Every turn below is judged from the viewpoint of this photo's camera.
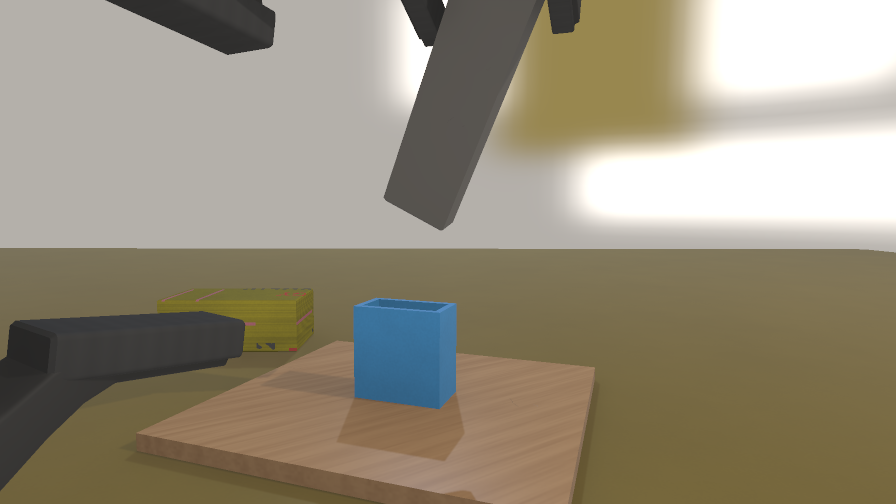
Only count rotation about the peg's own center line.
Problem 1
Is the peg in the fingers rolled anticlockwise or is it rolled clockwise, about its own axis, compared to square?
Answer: clockwise

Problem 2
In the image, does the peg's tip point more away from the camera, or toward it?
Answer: away

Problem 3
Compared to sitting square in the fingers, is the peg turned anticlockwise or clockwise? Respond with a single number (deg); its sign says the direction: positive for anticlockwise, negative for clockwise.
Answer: -4
